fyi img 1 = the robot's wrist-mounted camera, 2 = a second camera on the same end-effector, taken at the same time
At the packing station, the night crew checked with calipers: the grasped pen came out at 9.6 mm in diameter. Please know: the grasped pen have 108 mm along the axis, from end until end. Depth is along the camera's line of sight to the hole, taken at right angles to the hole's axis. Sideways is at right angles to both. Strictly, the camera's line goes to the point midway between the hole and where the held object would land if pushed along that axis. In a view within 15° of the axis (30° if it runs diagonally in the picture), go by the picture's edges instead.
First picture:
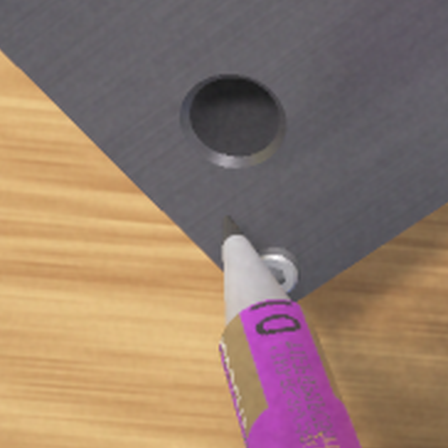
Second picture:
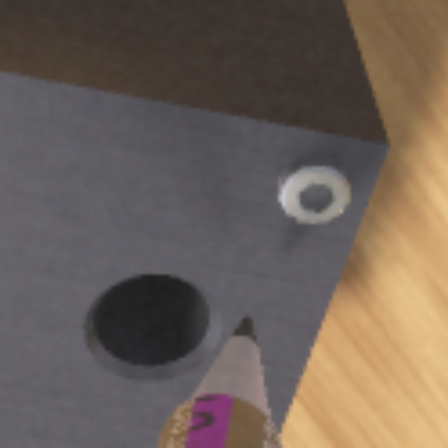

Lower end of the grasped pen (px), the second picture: (247, 321)
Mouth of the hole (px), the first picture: (233, 121)
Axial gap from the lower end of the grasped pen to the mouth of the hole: 5.8 mm
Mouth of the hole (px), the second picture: (152, 328)
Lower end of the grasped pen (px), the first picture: (226, 218)
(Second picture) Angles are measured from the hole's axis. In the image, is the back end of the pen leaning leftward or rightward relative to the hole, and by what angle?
Leftward, 10°
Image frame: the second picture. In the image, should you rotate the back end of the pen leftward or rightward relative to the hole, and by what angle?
Rightward, 10°
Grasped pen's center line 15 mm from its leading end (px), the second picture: (231, 405)
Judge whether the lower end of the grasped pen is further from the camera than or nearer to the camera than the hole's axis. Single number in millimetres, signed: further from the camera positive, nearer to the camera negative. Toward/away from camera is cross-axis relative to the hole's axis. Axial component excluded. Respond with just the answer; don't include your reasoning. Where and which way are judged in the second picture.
-4.7
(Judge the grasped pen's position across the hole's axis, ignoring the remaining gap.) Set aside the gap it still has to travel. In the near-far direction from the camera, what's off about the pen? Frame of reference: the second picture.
It's too near the camera.
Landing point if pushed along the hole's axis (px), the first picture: (236, 191)
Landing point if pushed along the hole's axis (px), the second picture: (239, 275)
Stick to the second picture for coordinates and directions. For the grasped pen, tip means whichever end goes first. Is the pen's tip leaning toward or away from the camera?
It's leaning away from the camera.
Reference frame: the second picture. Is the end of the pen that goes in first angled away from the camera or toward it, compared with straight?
away
